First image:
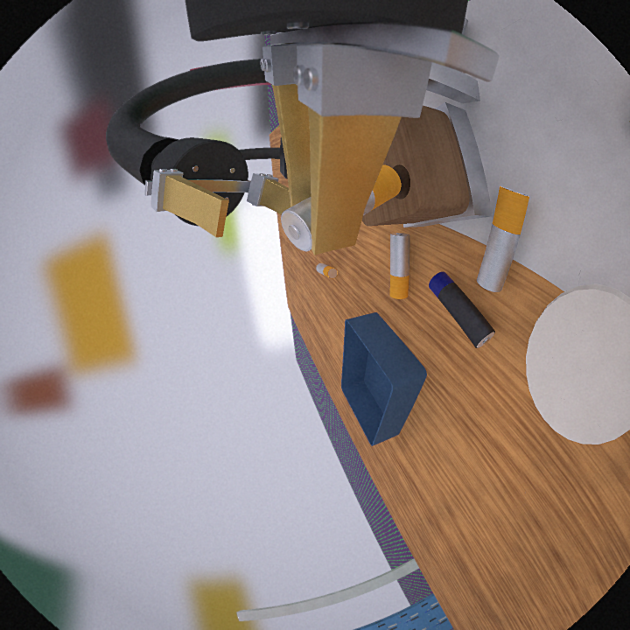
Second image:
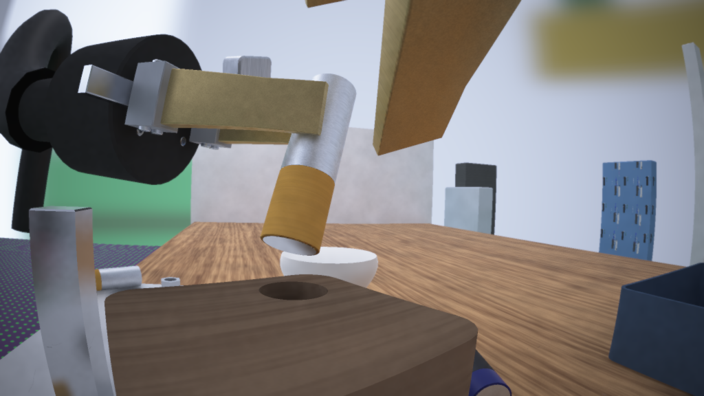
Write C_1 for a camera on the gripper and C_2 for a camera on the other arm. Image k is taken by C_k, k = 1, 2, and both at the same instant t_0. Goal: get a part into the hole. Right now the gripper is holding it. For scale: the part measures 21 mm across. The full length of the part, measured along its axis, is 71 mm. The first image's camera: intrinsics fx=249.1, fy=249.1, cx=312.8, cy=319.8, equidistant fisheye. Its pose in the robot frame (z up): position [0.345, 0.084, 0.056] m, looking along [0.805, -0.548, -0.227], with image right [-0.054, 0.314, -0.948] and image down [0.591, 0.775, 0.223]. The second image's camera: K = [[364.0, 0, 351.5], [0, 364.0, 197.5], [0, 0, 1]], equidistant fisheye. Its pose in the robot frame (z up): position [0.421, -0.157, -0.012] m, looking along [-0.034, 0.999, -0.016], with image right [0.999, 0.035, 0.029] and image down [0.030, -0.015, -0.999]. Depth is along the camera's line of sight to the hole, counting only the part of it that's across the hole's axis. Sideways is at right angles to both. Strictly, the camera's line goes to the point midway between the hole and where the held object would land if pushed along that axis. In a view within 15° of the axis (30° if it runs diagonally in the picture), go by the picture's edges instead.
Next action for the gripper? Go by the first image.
Tilt the part's rear end 18° up in the image and 20° farther from the camera, pivoting on its tip. Move the part 6 mm farther from the camera. Then push it straight in.
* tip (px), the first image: (386, 181)
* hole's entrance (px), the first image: (399, 182)
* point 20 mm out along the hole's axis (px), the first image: (372, 181)
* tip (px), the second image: (289, 246)
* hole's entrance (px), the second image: (293, 290)
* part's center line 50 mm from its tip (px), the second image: (321, 126)
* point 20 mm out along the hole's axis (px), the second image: (293, 230)
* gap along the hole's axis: 14 mm
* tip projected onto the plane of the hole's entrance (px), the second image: (289, 285)
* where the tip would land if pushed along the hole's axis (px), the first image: (404, 181)
